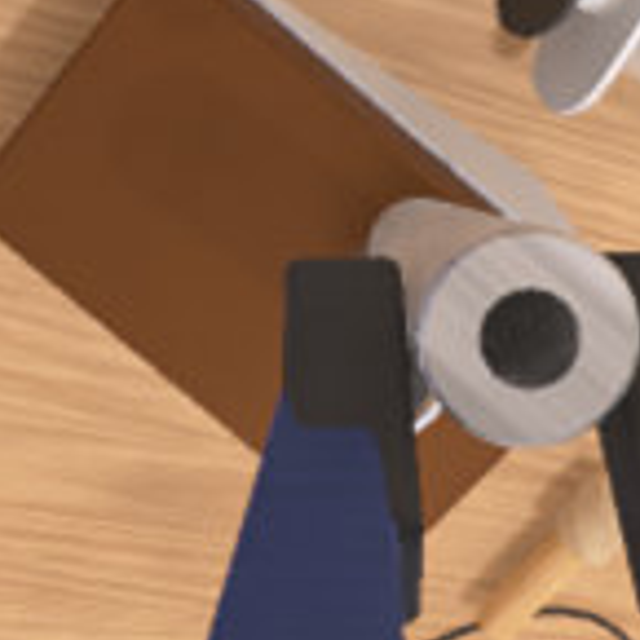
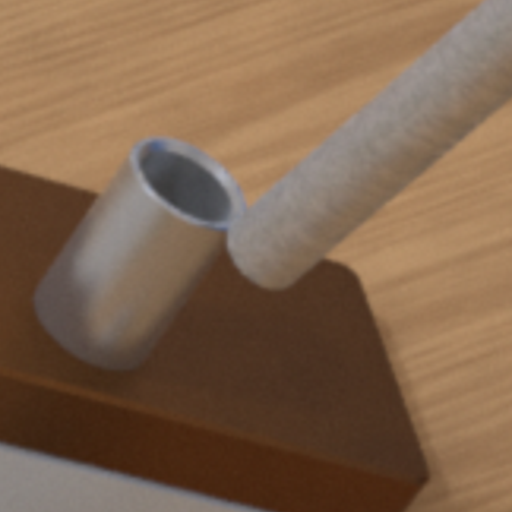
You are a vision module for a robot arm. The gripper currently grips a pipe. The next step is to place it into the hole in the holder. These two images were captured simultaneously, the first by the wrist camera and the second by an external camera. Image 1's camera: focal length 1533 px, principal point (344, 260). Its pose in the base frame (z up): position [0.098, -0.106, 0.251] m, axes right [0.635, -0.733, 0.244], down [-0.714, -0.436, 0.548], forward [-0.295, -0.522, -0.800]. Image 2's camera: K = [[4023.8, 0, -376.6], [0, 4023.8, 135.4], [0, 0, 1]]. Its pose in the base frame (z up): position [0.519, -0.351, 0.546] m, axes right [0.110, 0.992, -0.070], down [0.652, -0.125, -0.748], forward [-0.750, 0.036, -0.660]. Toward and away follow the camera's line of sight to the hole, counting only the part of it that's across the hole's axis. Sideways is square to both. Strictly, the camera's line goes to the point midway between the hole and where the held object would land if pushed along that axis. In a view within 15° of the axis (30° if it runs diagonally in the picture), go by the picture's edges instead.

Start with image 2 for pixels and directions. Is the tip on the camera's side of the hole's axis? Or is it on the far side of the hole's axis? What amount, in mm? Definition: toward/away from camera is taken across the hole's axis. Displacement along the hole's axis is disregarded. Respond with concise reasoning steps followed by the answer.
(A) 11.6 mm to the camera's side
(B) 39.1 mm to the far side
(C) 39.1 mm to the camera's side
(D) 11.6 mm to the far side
Image 2: tip at (262, 252), hole at (189, 181)
Image 1: tip at (420, 249), hole at (375, 369)
Let g be the gap along the axis, d the offset away from image 2's camera, and s the offset to the right in image 2
s ≈ 16.7 mm
In image 2 it looks -2.9 mm out along the axis: 0.86 g + 0.51 d - 0.01 s = -2.9
In image 1 it looks 0.3 mm across the axis (right is positive): -0.83 d - 0.56 s = 0.3
Solving: g = 3.7 mm, d = -11.6 mm
=> A
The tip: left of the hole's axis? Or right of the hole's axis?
right
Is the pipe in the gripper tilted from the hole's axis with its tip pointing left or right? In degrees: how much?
left, 10°
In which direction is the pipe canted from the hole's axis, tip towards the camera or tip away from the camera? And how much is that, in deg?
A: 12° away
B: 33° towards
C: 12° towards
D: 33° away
A
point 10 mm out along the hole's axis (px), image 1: (366, 393)
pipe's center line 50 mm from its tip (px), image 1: (448, 272)
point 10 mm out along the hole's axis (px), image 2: (219, 139)
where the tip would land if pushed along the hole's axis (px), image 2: (251, 267)
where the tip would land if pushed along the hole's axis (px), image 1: (422, 242)
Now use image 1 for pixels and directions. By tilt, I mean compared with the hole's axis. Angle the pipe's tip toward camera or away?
toward
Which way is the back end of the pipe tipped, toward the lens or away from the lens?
Toward the lens
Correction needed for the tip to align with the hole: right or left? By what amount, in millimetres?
left, 0.4 mm
